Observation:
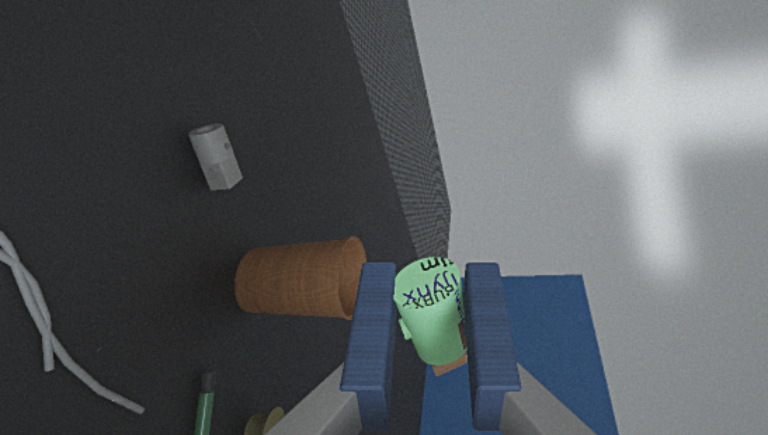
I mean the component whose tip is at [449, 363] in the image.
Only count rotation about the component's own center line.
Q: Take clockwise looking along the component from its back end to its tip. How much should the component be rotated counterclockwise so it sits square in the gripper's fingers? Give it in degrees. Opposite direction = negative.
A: -19

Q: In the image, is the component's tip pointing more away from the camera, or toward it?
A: Away

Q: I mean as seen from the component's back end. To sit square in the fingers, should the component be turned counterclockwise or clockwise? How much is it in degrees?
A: 19° clockwise

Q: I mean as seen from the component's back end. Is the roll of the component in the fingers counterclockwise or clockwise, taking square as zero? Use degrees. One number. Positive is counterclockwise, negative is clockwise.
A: 19
